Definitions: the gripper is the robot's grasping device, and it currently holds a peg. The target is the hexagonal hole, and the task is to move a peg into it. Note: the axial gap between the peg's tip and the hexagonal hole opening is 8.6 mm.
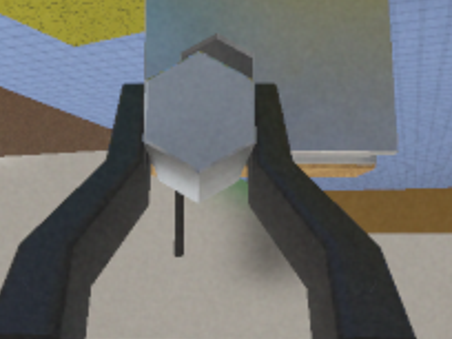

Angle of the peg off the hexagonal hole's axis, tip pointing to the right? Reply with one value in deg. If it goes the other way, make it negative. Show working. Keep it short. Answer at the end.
Tip at (198, 159)
50 mm back along its center line: (199, 119)
If it were straight, that would be at (198, 129)
The difference has a component of 0.6 px to the right
At about 4.1 px/mm, that's 0.6 / 4.1 = 0.1 mm
Its rear end leans asin(0.1 / 50) = 0° that way
=> 0
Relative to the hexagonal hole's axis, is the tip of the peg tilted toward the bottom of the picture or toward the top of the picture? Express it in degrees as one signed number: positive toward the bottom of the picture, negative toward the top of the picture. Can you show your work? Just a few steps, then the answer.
Tip at (198, 159)
50 mm back along its center line: (199, 119)
If it were straight, that would be at (198, 129)
The difference has a component of 9.7 px toward the top of the picture
At about 4.01 px/mm, that's 9.7 / 4.01 = 2.4 mm
Its rear end leans asin(2.4 / 50) = 3° that way, so its tip points toward the bottom of the picture
=> 3
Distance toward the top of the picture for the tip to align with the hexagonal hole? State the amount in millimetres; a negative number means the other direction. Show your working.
Tip at (198, 159), hexagonal hole at (217, 72)
Gap along the axis ≈ 8.6 mm
Pushed straight in, it lands at (198, 163)
Its miss has a component of 90.2 px toward the bottom of the picture
Scale that way ≈ 2.77 px/mm
Offset = 90.2 / 2.77 = 32.6 mm
=> 32.6
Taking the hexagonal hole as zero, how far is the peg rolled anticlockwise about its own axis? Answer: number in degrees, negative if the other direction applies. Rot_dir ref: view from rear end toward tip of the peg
0
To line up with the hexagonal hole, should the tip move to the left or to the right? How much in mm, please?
6.7 mm right
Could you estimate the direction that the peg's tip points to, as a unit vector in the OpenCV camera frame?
[0.01, 0.23, 0.97]
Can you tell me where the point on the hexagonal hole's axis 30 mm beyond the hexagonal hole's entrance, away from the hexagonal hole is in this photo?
(220, 43)
